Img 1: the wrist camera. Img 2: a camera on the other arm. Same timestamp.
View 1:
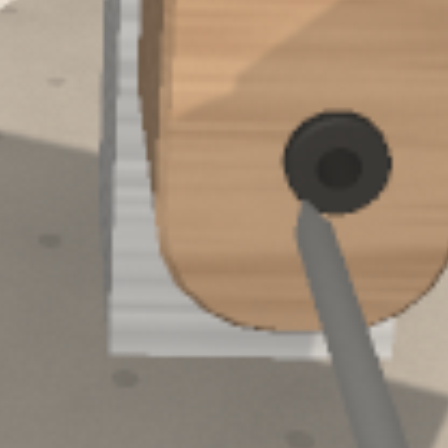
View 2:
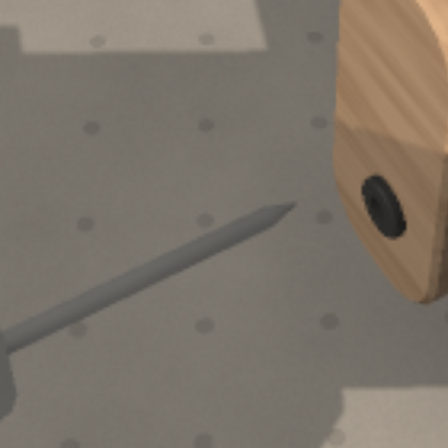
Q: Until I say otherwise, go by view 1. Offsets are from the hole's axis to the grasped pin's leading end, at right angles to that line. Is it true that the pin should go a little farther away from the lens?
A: Yes
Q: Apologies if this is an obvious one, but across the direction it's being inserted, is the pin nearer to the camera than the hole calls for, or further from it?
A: nearer
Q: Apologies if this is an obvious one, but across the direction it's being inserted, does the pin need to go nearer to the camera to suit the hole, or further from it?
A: further
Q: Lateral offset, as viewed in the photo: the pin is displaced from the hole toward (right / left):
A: Left
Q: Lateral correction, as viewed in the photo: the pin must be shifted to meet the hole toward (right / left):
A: Right
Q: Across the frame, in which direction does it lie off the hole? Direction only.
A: left
